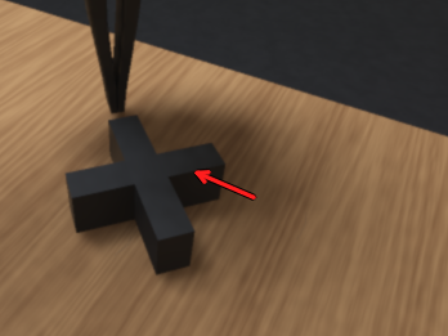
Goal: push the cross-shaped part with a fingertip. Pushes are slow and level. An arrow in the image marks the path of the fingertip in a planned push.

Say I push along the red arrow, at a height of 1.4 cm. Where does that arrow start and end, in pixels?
From [253, 197] to [197, 172]

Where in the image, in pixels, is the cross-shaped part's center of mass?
[145, 186]

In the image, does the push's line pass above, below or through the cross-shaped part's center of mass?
Above it

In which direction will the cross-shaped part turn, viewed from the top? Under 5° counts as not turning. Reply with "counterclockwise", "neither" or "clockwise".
counterclockwise
